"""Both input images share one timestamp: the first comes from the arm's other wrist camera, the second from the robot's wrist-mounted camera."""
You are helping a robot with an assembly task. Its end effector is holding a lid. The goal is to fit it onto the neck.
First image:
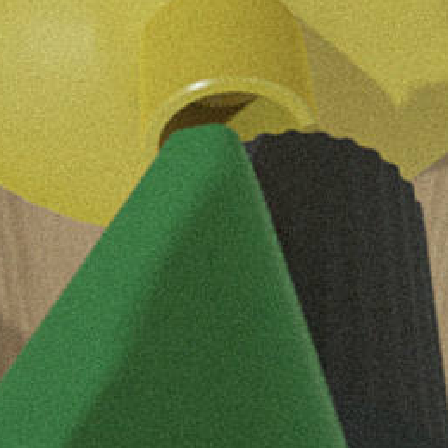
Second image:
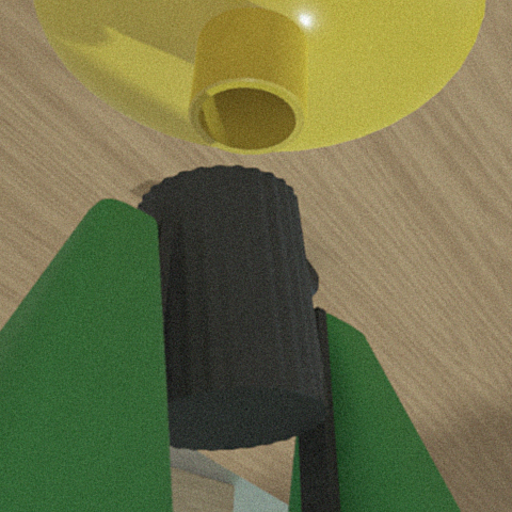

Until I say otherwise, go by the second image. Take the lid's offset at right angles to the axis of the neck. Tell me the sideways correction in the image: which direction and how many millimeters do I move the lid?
Right, 3 mm
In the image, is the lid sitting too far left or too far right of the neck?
Left
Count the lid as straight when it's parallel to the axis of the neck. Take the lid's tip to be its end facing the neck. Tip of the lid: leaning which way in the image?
Left
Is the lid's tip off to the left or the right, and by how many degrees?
The left, 9°
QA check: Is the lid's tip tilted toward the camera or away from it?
The tip is tilted 2° toward the camera.
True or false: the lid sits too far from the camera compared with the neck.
True
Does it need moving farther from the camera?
No.
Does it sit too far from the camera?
Yes.
